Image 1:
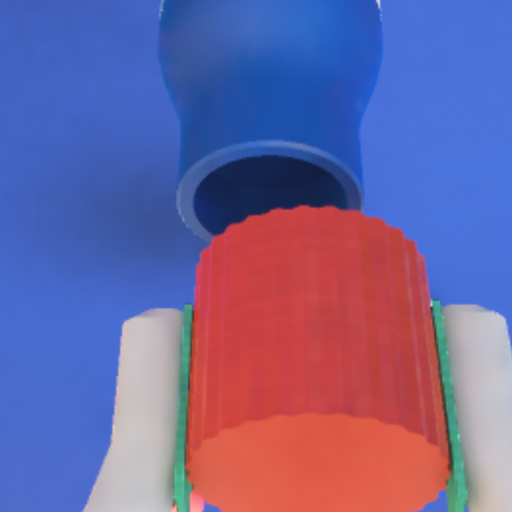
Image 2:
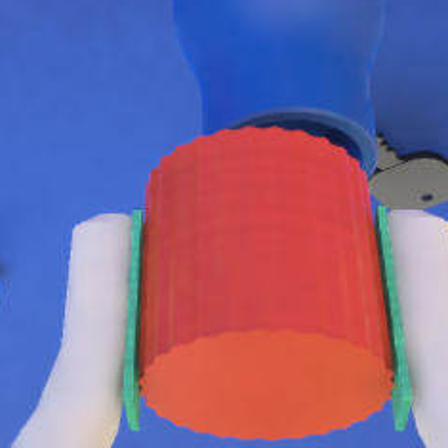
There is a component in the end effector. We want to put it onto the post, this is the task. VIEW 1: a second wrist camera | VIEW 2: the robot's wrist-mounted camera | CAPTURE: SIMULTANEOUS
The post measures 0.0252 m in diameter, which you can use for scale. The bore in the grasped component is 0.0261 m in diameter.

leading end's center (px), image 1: [310, 276]
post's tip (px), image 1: [270, 205]
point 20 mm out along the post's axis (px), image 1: [270, 337]
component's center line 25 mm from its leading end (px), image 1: [316, 458]
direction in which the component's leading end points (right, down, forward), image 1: [0.04, -0.72, 0.70]
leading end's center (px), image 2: [256, 194]
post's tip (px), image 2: [290, 164]
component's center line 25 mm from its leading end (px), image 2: [264, 372]
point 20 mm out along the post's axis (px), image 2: [299, 291]
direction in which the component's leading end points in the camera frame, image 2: [0.02, -0.72, 0.69]
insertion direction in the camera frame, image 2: [0.02, -0.72, 0.69]
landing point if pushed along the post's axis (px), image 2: [253, 145]
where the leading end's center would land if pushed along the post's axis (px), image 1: [308, 226]

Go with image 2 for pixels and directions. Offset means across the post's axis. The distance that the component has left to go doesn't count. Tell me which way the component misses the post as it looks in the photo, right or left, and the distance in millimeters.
Left, 4.9 millimeters

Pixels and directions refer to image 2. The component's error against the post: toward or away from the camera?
Toward

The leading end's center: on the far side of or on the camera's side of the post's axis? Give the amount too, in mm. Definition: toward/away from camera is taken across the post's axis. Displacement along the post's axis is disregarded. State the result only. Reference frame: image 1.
far side, 4.7 mm

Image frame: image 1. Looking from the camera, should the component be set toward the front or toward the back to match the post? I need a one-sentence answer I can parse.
It should be set toward the front.
